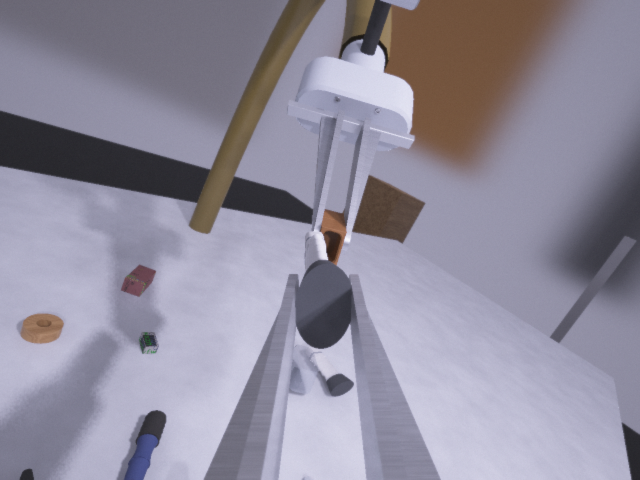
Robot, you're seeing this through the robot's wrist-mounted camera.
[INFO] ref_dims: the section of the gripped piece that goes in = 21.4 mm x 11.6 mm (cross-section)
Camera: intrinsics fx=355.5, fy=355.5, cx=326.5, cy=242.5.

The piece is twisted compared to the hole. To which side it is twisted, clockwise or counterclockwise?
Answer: Counterclockwise
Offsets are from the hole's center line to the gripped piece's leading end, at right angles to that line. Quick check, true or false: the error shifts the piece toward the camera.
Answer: True
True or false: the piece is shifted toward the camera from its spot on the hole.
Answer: True
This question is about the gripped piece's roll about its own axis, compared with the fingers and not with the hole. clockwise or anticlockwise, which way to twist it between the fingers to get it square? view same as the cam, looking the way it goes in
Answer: anticlockwise
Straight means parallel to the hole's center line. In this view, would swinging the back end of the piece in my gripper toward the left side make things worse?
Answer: No
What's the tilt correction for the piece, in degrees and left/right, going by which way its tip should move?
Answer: 5° right
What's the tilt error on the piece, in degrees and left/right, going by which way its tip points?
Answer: 5° left
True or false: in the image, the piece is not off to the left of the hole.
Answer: False
